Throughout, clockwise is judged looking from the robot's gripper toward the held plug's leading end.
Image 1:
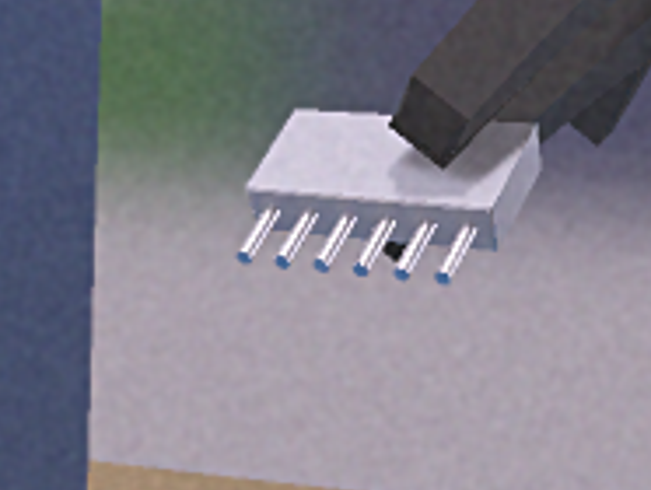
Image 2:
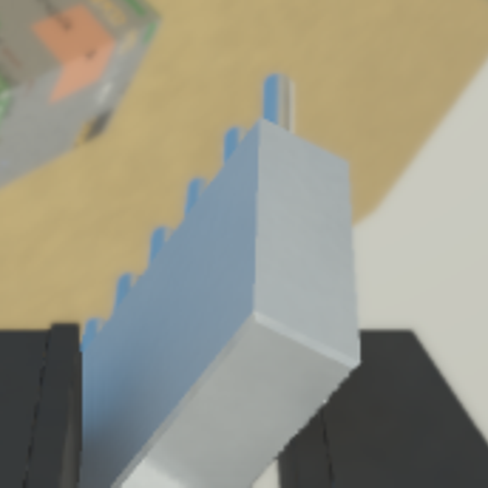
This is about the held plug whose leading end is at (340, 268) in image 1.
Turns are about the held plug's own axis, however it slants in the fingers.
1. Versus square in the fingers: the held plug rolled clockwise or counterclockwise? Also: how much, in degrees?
Clockwise, 29.4 degrees
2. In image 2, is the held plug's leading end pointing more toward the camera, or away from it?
Away
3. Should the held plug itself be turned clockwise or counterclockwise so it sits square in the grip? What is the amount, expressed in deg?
Counterclockwise, 29.4 degrees
